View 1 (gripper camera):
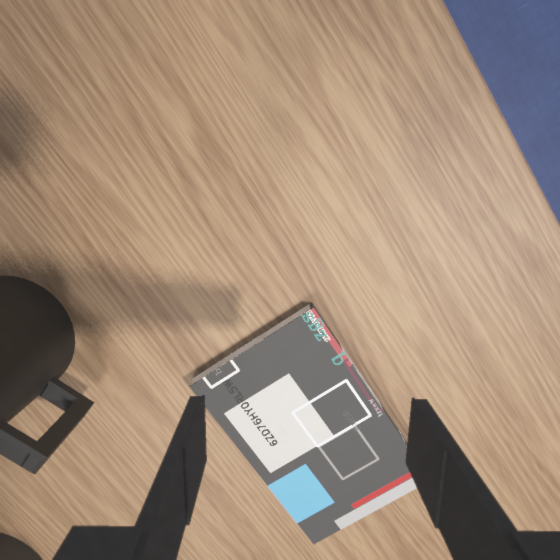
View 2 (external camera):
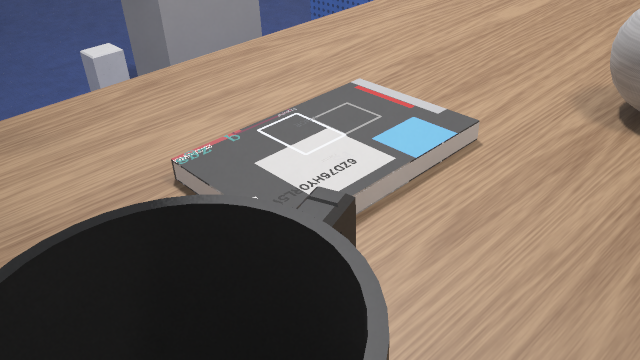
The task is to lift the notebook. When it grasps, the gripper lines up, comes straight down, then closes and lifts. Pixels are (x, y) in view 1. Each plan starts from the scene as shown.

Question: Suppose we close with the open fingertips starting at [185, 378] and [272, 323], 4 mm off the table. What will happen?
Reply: A finger hits the notebook on the way in.

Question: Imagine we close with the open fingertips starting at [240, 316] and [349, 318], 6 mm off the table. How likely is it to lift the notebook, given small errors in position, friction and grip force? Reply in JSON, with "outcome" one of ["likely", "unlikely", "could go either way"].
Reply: {"outcome": "unlikely"}
